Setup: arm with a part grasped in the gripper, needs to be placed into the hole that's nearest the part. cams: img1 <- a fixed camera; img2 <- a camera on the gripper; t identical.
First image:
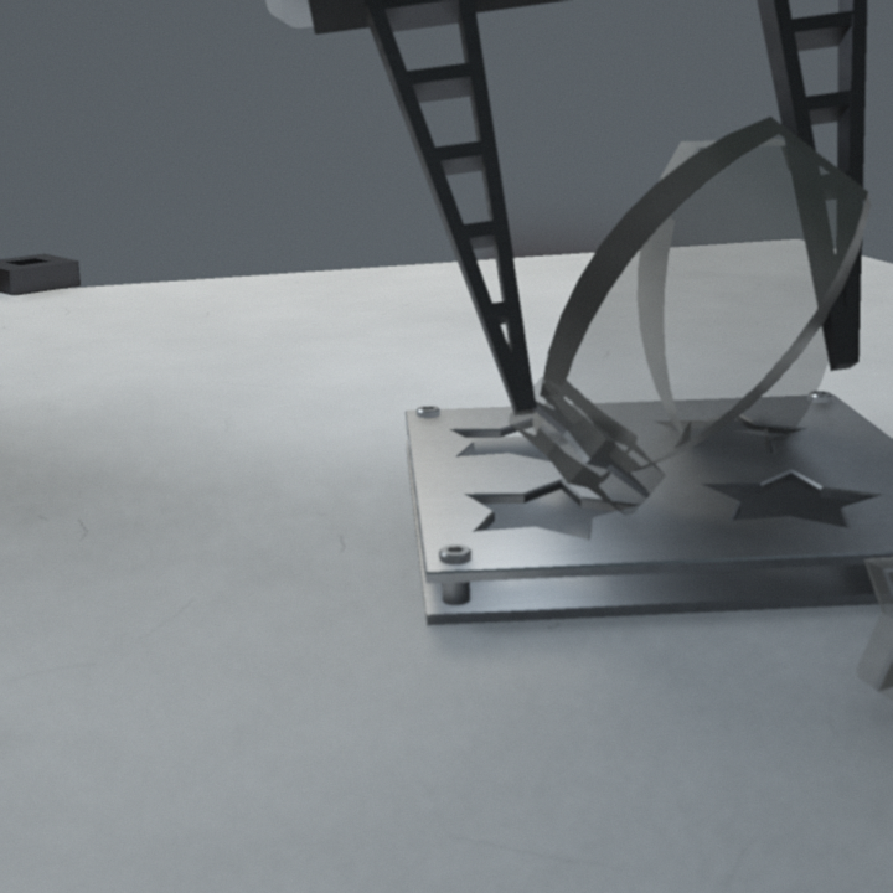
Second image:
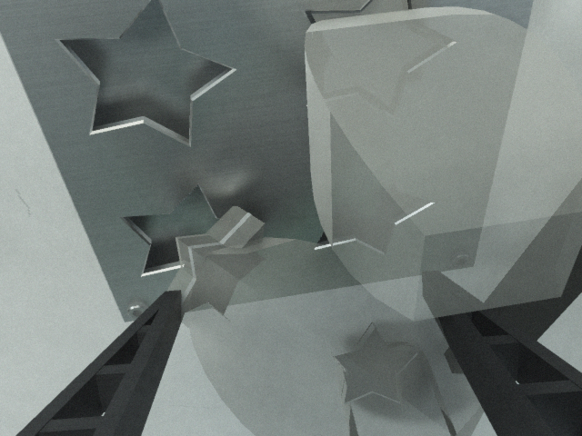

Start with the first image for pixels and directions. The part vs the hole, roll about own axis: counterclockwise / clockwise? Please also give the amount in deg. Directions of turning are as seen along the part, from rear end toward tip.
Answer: 28° clockwise
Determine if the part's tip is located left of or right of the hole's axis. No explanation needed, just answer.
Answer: Right
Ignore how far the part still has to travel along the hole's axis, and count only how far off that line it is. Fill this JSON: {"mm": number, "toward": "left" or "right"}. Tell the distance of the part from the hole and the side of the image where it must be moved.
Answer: {"mm": 4, "toward": "left"}
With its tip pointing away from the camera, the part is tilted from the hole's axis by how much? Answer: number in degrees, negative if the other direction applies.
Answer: -4
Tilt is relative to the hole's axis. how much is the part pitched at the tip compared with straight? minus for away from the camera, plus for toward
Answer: +4°
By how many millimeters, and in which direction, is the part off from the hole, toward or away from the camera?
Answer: 1 mm away from the camera
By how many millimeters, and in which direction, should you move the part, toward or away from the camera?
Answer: 1 mm toward the camera
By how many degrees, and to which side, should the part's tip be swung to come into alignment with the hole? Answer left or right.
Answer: 39 degrees, right
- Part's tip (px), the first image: [567, 463]
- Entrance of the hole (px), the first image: [545, 508]
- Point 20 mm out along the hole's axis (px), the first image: [545, 407]
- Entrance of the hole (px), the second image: [188, 239]
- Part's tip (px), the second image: [206, 259]
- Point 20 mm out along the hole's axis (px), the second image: [190, 298]
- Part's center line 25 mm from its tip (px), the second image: [279, 312]
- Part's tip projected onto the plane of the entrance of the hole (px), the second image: [204, 235]
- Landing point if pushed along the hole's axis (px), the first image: [566, 506]
